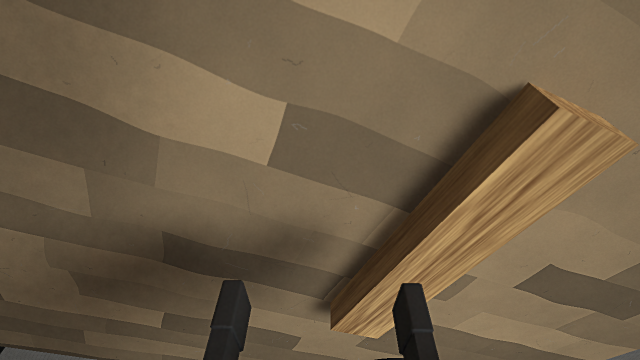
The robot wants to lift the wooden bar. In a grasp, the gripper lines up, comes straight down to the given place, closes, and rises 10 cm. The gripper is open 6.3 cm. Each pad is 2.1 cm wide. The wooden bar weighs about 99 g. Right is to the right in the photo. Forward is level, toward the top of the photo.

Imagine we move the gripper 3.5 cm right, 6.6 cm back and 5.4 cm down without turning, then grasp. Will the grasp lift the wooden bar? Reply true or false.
false
